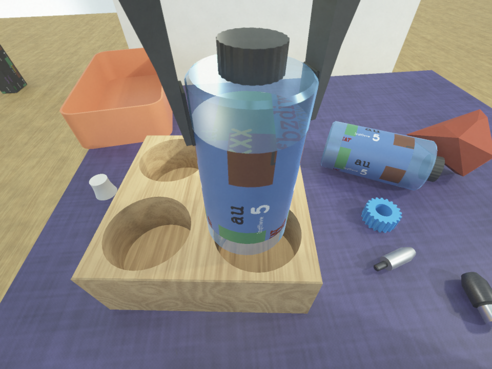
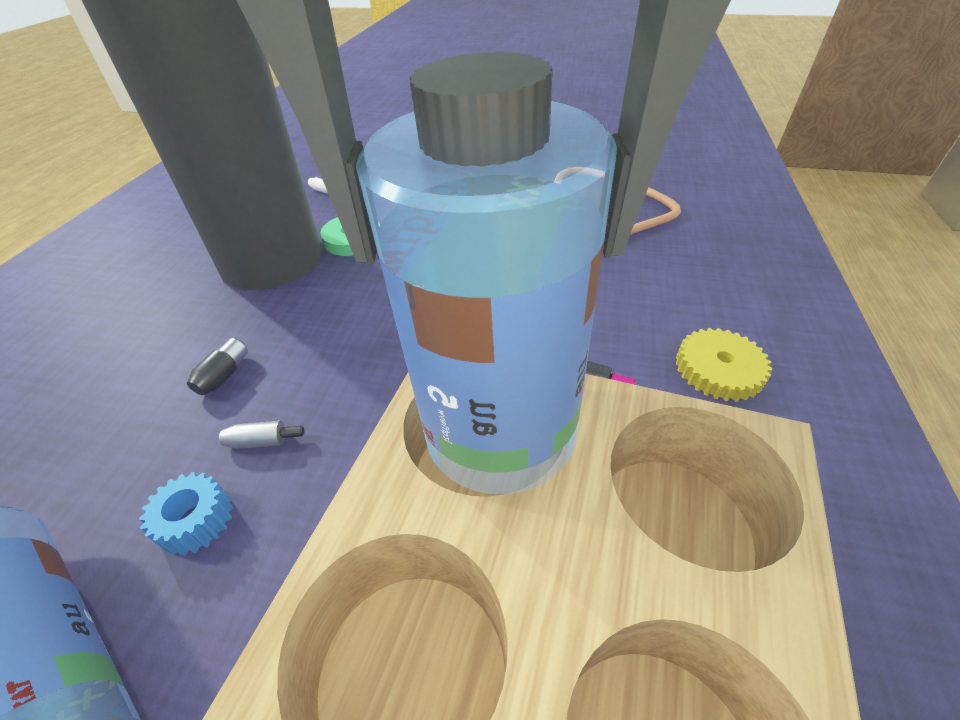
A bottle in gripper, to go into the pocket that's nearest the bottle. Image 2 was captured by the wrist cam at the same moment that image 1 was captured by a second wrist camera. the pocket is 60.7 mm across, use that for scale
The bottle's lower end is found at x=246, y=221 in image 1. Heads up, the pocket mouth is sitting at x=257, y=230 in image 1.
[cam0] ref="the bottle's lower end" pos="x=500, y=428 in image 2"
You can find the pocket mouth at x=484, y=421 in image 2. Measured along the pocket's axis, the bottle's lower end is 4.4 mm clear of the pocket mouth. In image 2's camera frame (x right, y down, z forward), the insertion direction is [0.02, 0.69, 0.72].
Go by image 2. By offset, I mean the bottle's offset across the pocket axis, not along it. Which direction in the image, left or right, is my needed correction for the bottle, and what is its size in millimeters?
Left, 5.8 mm
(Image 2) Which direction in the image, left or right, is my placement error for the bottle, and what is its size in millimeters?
Right, 5.8 mm
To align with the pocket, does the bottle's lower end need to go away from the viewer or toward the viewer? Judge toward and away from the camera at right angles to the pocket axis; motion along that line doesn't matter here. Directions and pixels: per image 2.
Away
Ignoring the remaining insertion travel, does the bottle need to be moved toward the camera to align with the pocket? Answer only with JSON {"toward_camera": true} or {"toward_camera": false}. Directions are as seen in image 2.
{"toward_camera": false}
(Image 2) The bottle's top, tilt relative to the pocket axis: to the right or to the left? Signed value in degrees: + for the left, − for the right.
2
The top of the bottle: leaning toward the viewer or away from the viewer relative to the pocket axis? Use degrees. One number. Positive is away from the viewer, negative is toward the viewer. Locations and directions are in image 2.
0
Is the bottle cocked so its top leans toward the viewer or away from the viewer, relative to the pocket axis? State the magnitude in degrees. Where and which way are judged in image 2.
0°
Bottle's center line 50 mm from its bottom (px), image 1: x=248, y=167
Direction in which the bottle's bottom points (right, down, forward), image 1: [-0.02, 0.70, 0.72]
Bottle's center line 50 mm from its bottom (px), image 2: x=494, y=324
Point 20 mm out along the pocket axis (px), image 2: x=483, y=386
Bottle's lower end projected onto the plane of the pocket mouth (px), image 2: x=500, y=435
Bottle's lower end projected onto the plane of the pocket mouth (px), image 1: x=246, y=224
